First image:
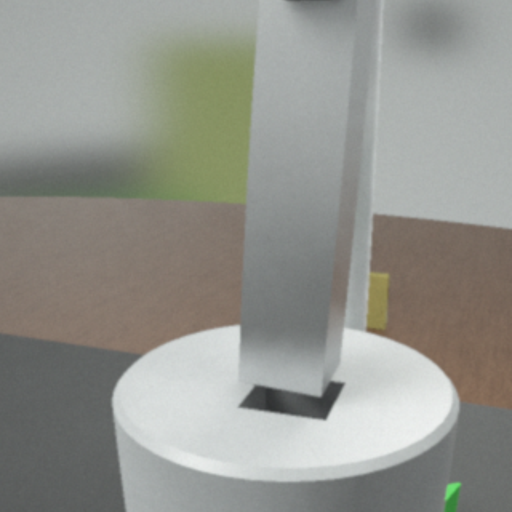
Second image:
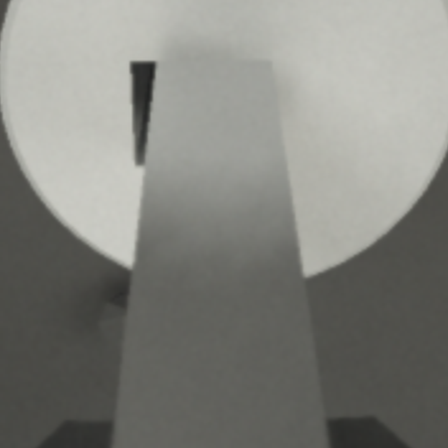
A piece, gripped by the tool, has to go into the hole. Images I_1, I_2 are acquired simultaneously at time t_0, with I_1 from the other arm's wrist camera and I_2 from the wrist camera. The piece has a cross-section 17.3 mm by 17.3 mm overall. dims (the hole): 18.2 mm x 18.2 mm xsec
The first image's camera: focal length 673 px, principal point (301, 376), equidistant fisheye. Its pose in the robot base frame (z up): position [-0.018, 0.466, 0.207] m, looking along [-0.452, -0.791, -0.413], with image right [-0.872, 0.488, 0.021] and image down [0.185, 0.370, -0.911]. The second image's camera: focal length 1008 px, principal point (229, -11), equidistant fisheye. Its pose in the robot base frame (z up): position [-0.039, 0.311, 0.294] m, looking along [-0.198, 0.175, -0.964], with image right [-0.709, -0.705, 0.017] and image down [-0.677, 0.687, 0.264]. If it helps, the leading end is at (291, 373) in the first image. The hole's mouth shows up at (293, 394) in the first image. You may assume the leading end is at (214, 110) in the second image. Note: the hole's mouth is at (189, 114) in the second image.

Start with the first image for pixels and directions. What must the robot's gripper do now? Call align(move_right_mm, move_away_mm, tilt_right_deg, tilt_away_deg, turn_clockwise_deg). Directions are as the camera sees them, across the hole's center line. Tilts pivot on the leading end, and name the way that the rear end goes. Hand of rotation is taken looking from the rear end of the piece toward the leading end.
align(0.6, -4.4, -3, 1, 0)

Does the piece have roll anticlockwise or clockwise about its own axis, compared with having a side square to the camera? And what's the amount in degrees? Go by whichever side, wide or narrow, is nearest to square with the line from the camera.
14.5 degrees clockwise
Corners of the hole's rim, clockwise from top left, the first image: (265, 371), (346, 382), (326, 420), (237, 407)
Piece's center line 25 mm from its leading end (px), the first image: (299, 258)
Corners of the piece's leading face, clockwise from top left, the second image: (157, 59), (271, 58), (270, 159), (160, 160)
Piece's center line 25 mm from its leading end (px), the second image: (216, 191)
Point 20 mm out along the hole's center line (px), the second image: (186, 169)
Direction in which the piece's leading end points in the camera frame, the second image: [-0.02, -0.32, 0.95]
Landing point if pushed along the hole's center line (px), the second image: (214, 104)
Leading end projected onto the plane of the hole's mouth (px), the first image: (290, 385)

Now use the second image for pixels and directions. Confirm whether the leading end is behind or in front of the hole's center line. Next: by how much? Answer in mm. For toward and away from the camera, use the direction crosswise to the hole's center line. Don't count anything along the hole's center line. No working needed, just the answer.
1.9 mm in front

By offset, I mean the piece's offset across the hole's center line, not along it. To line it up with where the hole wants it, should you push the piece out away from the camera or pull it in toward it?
Push out
